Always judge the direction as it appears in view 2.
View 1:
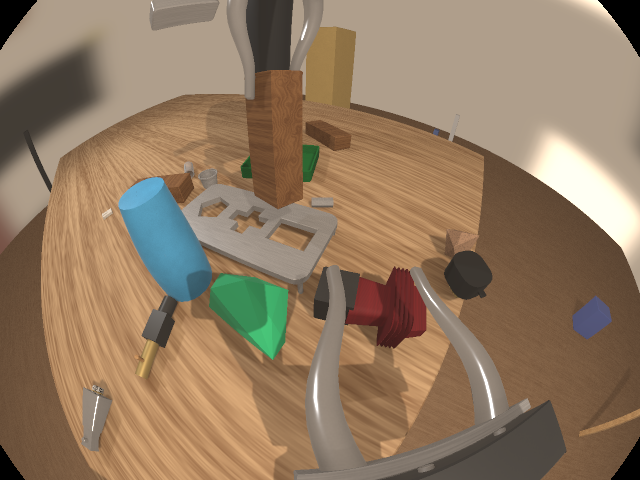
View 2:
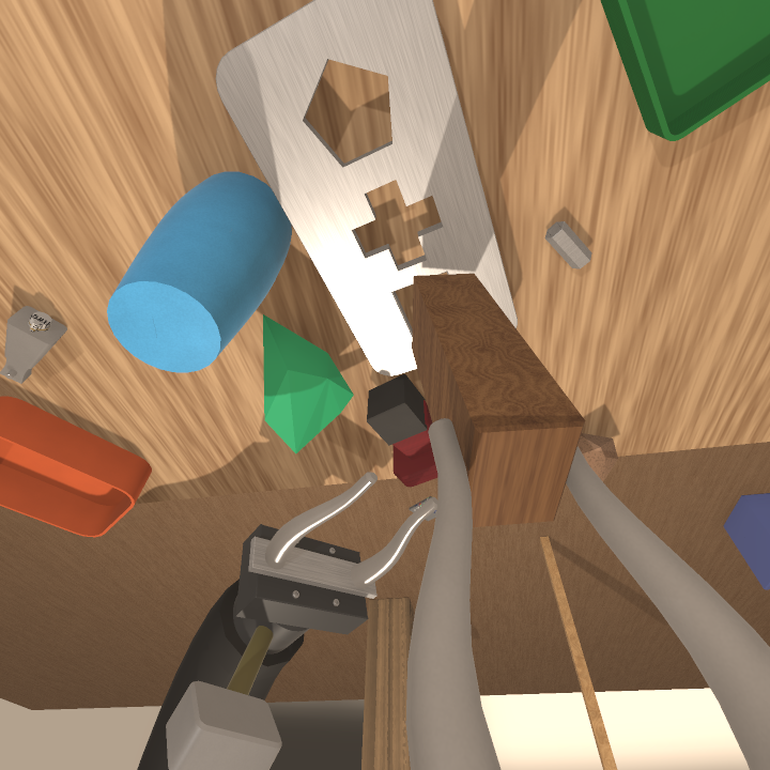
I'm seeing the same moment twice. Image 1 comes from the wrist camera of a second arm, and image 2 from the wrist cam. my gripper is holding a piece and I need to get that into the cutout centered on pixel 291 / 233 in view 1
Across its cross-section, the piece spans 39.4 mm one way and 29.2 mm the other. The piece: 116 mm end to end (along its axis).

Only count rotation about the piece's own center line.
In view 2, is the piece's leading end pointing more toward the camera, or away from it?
away

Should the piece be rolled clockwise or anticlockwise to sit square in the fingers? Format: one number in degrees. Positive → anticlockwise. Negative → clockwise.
-8

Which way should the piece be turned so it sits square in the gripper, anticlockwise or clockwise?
clockwise
